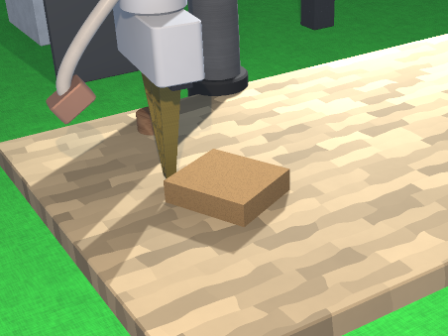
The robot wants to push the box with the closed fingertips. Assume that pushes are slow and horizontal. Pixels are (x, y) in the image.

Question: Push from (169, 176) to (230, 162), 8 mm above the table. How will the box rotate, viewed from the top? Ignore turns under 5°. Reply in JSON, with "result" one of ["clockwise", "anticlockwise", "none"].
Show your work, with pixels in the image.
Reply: In the image, it goes mostly right.
The center of mass is at (227, 185). Projected to the push's height, it's at (228, 189).
The push's line passes above the center of mass.
Pushing right, above the center of mass, turns it clockwise.
Answer: {"result": "clockwise"}
